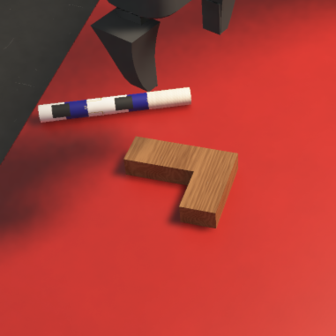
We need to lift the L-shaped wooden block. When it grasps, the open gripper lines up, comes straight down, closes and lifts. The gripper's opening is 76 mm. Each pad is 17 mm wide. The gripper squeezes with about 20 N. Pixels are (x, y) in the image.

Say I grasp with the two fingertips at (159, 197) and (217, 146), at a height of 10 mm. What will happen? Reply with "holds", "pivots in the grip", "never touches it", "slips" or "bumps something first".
holds
